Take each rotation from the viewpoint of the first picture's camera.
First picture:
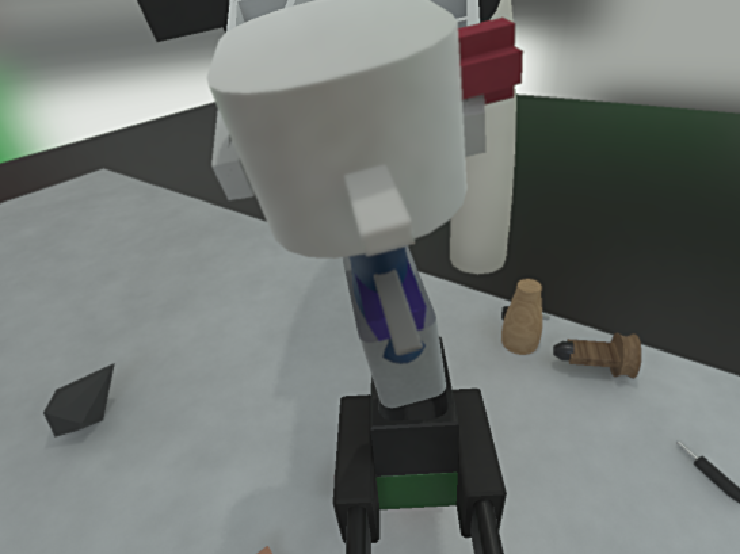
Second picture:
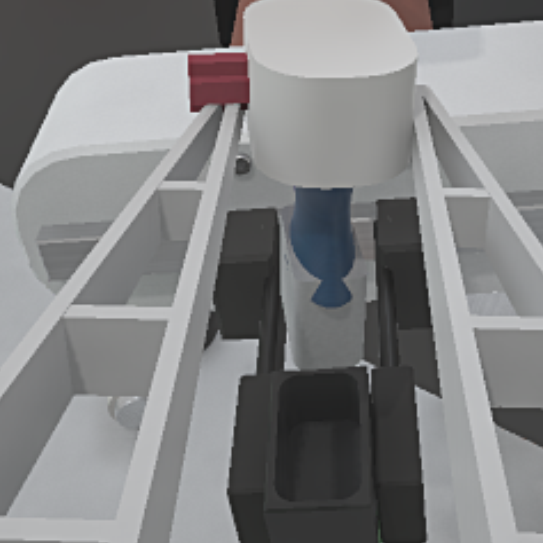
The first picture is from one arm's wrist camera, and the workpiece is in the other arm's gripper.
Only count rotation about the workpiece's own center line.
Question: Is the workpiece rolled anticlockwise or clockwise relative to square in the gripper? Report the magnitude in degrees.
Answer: 9° anticlockwise

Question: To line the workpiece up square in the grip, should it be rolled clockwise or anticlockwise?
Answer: clockwise

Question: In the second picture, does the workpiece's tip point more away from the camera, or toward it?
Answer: away
